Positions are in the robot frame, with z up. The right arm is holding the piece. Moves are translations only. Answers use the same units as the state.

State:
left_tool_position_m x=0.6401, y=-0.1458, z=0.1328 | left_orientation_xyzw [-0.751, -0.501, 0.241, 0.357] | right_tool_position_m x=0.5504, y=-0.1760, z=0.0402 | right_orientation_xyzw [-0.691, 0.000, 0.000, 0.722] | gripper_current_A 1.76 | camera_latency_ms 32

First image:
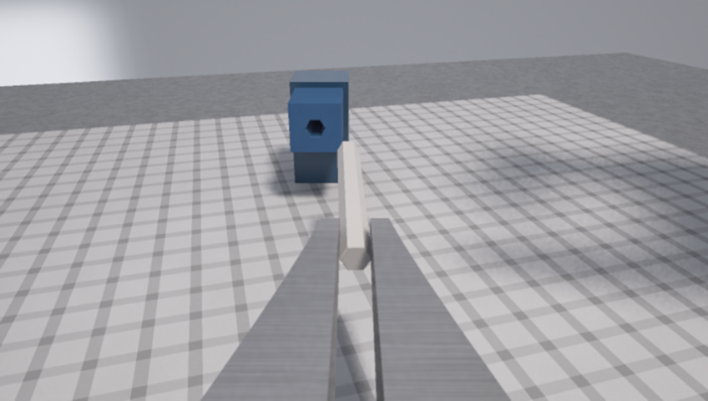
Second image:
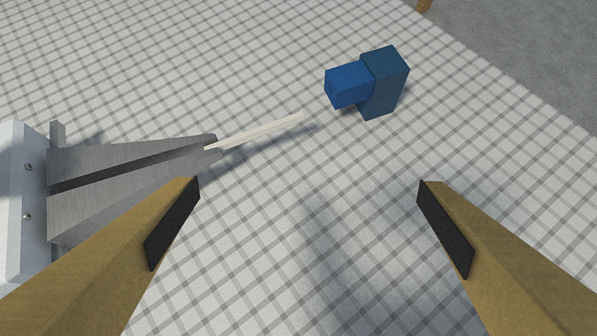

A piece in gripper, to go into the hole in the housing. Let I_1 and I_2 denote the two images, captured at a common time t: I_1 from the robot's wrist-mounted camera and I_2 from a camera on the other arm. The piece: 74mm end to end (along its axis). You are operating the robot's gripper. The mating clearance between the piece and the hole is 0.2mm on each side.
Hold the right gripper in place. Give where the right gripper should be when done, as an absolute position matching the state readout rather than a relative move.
x=0.5504, y=-0.1760, z=0.0402
